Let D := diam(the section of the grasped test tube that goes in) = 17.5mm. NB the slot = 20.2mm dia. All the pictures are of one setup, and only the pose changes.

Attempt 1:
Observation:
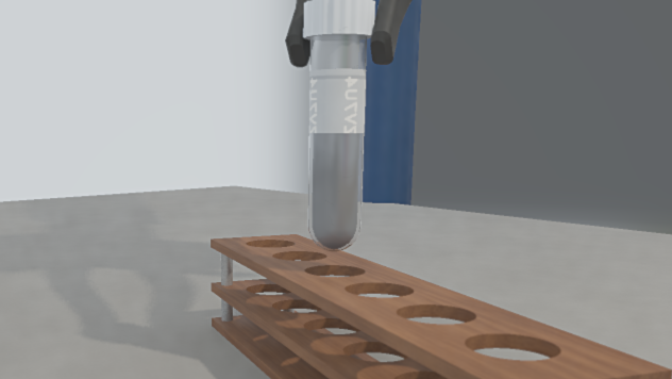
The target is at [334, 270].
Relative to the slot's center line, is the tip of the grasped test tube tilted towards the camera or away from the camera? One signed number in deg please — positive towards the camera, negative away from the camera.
0
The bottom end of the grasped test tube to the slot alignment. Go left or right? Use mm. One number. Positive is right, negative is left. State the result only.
0.5
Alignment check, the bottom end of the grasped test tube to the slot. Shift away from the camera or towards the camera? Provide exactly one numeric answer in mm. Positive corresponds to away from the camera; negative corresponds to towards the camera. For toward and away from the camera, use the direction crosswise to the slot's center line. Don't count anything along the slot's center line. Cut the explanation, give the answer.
-1.2
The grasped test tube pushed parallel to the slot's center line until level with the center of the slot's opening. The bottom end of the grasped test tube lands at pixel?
[333, 270]
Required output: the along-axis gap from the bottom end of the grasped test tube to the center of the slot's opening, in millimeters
6.6 mm

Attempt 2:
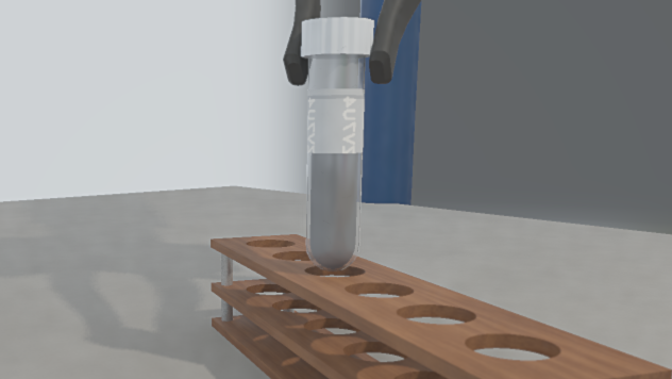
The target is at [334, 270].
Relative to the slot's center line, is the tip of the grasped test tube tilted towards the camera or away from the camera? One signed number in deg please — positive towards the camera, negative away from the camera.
0
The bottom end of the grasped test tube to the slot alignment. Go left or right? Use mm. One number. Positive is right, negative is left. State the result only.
0.9
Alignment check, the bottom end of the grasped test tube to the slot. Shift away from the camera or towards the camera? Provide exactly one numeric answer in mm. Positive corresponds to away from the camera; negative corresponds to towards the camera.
2.6
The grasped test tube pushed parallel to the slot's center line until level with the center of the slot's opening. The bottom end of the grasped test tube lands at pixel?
[332, 272]
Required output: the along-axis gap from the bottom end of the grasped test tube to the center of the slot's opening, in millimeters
0.6 mm

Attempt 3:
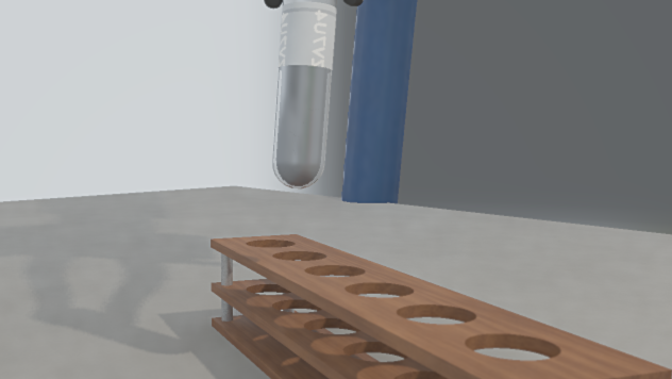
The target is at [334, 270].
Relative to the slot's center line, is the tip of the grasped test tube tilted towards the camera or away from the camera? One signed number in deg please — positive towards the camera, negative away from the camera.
6
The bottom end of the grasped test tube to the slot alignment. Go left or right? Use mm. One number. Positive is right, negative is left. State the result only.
13.2
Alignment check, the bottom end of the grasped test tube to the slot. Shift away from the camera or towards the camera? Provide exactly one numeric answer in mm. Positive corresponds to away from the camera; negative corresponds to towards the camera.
-4.0
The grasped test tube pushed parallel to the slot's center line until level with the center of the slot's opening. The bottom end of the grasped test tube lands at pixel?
[295, 267]
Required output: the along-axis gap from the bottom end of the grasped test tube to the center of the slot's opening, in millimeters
26.9 mm

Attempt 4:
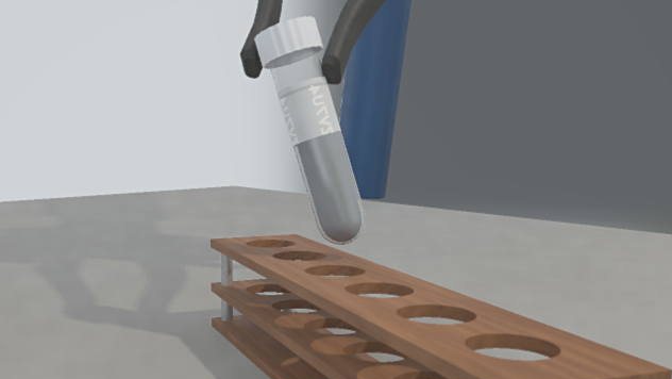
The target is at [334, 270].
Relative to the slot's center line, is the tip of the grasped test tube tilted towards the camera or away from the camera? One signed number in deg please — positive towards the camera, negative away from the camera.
5
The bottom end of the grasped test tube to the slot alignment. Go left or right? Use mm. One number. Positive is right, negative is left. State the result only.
-4.2
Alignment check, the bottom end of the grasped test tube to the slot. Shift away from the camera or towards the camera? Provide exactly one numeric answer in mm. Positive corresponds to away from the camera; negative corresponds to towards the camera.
-20.3
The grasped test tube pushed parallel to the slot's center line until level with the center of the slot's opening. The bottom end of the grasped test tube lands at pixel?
[347, 260]
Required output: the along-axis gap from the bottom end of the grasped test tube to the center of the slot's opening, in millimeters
6.1 mm

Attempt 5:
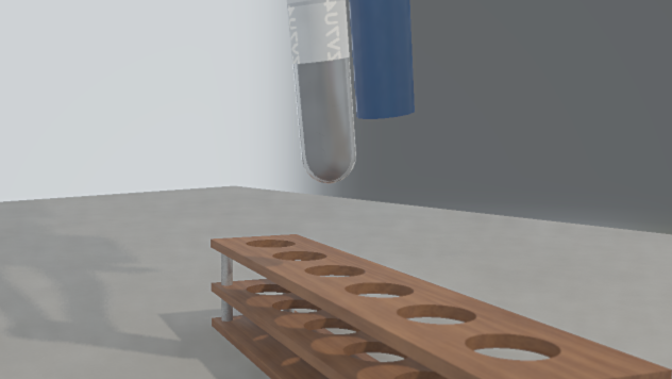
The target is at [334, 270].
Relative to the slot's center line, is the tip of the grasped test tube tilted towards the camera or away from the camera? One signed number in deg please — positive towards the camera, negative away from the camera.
-7
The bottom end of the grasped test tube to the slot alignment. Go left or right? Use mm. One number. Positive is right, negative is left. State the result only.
1.9
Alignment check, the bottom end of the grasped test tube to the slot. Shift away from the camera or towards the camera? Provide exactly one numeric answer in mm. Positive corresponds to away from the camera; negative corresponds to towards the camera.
-1.0
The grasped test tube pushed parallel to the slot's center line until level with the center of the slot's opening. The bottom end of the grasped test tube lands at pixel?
[329, 270]
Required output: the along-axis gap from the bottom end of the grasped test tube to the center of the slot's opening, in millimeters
29.2 mm

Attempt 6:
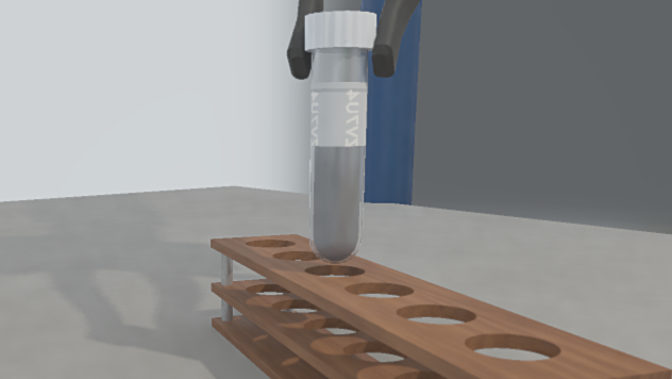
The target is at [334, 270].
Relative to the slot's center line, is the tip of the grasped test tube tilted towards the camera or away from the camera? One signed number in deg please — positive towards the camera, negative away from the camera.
0
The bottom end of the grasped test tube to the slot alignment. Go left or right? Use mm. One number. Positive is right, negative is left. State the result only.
0.0
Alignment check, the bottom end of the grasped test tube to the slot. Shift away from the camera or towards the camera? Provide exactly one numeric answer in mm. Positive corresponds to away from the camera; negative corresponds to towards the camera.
0.0
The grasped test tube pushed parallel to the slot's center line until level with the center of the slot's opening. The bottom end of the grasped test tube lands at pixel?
[334, 270]
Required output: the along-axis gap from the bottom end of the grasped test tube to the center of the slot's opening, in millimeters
2.6 mm
